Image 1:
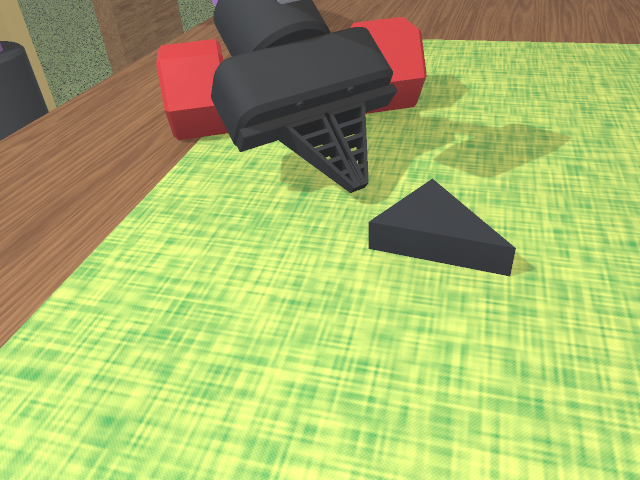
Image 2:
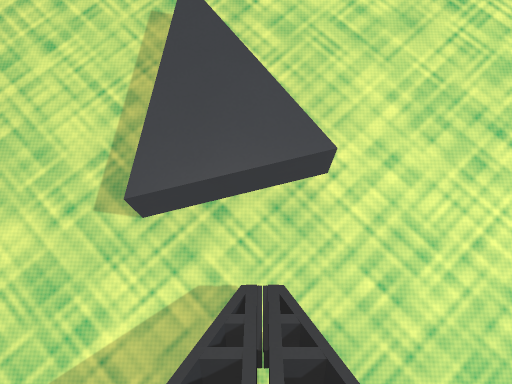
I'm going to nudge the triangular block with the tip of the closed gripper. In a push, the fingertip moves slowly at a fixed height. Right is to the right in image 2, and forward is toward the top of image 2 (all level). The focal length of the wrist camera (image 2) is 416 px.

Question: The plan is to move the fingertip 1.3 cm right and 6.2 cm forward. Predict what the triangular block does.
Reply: It slides, and turns counterclockwise by about 45° (seen from above).

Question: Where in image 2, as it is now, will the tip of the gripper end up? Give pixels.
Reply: (305, 75)

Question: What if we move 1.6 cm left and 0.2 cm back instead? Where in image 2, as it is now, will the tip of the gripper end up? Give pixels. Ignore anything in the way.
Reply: (195, 301)

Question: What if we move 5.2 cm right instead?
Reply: (478, 293)

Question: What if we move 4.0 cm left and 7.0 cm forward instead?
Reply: (126, 55)

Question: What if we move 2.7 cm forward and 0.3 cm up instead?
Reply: (261, 184)
